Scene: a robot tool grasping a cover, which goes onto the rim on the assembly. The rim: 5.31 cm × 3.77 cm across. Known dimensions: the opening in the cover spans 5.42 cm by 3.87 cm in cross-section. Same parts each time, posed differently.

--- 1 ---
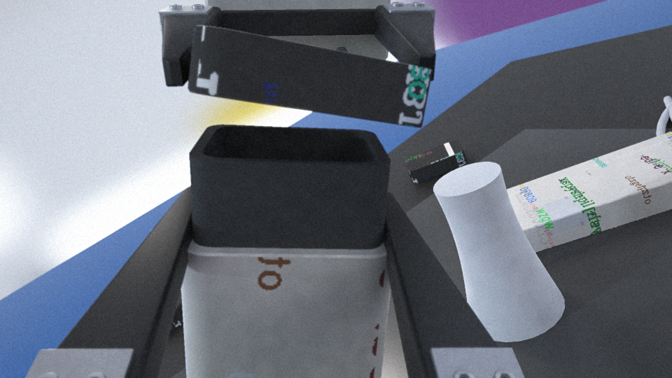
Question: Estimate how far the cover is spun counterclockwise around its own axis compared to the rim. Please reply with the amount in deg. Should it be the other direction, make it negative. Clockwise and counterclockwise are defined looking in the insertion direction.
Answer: 12

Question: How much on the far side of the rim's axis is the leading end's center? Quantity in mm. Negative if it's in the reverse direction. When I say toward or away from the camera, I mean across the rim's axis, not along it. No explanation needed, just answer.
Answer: -9.8

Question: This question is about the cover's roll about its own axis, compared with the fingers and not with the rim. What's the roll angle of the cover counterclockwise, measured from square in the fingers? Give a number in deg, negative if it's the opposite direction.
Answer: 13
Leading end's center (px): [300, 107]
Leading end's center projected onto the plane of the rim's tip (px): [298, 152]

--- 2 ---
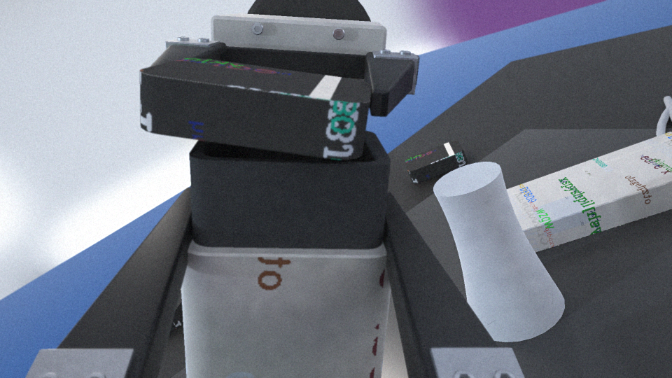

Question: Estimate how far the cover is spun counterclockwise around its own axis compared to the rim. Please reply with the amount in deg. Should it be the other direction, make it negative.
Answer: -9

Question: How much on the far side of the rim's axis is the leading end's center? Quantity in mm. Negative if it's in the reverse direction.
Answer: -2.1

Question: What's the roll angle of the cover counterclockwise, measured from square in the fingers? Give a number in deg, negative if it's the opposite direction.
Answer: -3
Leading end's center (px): [263, 127]
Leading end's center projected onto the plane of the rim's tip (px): [263, 143]

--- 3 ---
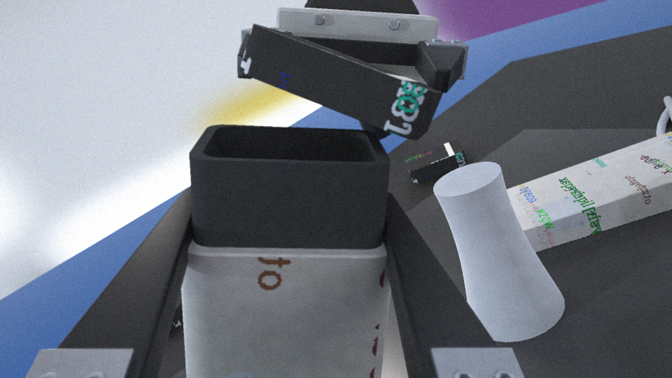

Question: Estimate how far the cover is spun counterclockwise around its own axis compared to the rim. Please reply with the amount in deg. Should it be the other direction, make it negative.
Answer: -22

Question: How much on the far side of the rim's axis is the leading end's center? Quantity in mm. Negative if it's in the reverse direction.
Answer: 16.1

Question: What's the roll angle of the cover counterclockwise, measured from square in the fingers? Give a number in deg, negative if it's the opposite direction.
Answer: -12
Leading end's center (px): [338, 102]
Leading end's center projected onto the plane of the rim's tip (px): [337, 131]

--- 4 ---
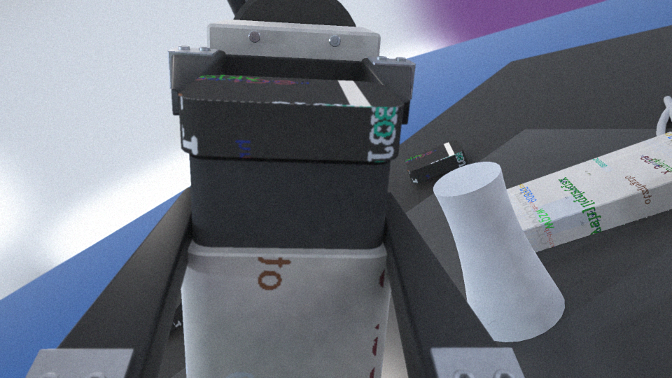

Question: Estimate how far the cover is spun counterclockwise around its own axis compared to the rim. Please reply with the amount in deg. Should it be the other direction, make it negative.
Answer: 0

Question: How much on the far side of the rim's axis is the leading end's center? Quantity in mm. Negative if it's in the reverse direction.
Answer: 0.0

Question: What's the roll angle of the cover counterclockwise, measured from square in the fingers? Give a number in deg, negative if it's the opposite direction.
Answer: 0
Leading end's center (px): [292, 137]
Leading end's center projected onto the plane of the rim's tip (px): [292, 142]
